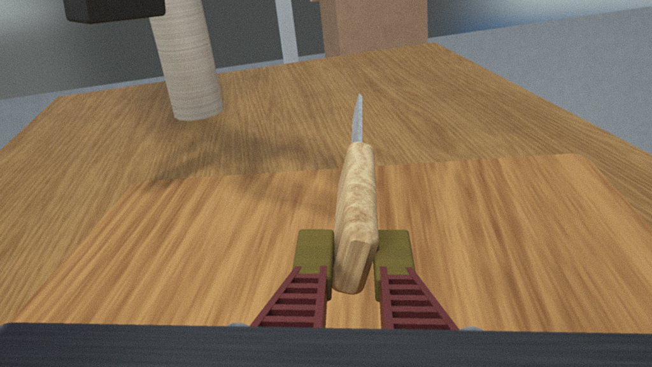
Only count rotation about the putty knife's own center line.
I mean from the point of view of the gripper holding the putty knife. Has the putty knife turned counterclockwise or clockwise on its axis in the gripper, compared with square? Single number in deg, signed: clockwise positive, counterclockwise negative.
14
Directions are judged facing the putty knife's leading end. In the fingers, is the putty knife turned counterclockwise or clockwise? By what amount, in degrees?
14° counterclockwise
